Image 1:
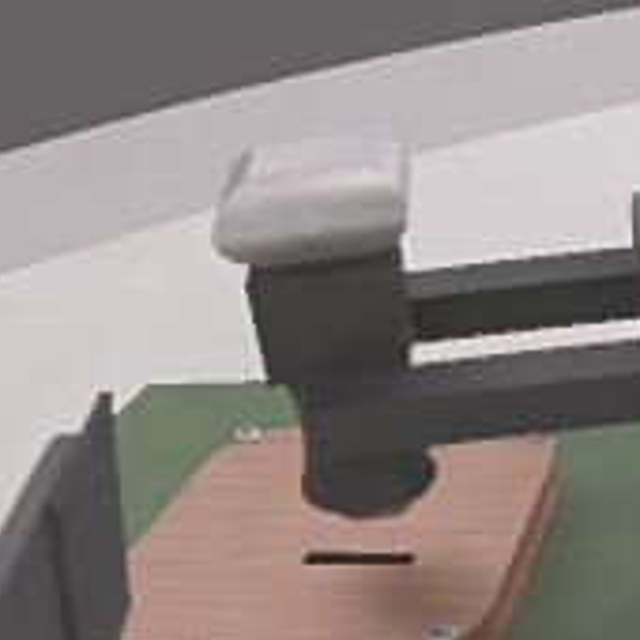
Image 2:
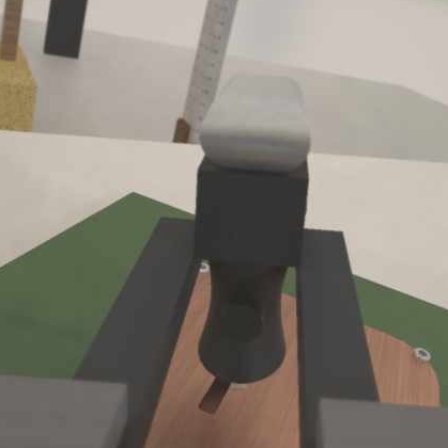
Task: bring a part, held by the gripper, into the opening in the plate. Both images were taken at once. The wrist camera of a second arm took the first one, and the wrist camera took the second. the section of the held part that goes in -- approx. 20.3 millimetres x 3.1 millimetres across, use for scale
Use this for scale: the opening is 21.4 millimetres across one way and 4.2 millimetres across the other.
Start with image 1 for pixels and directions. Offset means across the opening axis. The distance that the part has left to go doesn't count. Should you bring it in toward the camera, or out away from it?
In toward the camera
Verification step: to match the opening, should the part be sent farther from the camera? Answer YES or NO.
NO
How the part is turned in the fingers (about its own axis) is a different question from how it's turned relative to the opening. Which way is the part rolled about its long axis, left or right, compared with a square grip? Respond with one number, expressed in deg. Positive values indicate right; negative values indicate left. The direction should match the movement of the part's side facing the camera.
0
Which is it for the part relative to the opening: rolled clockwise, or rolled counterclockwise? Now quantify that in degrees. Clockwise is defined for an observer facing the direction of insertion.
15 degrees counterclockwise
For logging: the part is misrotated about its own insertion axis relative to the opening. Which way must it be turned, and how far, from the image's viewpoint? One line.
clockwise 15 degrees
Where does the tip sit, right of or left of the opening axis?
right
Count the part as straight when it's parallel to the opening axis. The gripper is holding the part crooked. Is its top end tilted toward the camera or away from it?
toward
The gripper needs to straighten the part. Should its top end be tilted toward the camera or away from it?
away
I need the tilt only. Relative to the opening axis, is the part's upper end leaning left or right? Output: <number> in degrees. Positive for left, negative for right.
1
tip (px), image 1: (377, 517)
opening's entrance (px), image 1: (358, 558)
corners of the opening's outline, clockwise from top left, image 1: (307, 551), (417, 553), (410, 565), (300, 563)
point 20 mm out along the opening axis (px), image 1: (339, 460)
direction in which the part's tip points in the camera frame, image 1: [0.07, 0.76, 0.64]
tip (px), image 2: (240, 377)
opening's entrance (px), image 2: (222, 382)
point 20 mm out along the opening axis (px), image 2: (241, 314)
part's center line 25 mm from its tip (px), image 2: (247, 285)
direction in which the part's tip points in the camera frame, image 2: [-0.09, 0.96, 0.28]
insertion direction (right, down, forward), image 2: [-0.26, 0.93, 0.27]
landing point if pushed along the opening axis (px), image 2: (234, 398)
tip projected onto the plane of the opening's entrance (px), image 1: (382, 546)
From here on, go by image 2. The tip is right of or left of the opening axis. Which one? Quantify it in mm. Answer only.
3.8 mm right
